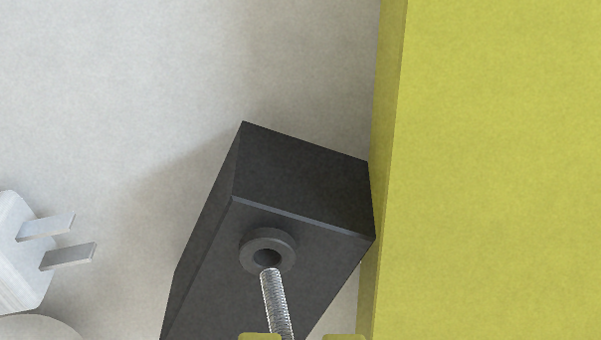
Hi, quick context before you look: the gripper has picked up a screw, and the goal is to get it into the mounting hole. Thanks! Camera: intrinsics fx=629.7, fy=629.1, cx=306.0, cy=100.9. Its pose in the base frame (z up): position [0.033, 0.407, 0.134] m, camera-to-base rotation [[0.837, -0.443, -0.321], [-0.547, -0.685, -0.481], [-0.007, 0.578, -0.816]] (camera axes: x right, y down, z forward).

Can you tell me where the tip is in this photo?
[269, 273]
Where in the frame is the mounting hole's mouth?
[266, 259]
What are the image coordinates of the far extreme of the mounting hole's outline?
[266, 268]
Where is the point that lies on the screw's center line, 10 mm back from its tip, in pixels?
[276, 310]
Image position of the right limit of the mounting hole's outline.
[280, 259]
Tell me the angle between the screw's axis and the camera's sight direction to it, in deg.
58
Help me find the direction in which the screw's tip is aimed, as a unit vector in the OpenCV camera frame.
[-0.22, -0.67, 0.71]
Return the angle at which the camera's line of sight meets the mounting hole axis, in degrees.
50
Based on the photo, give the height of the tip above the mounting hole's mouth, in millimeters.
0.7
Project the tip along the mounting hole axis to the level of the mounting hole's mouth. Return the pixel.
[269, 270]
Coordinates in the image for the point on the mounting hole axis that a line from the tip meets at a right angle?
[266, 261]
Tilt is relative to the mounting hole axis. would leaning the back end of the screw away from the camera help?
no
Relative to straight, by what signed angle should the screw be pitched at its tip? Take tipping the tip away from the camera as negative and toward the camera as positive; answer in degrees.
-7°
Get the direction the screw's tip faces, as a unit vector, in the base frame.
[-0.11, 0.23, -0.97]
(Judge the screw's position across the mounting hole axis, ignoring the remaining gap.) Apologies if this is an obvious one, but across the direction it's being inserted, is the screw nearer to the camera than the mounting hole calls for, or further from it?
further
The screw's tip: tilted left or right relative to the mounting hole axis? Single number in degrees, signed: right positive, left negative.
-13
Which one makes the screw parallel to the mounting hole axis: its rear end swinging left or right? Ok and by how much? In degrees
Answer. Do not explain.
13° left
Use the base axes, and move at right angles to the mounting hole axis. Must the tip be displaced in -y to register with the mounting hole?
No
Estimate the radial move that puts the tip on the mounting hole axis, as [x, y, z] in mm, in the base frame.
[1.9, 3.9, 0.0]
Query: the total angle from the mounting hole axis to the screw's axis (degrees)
15
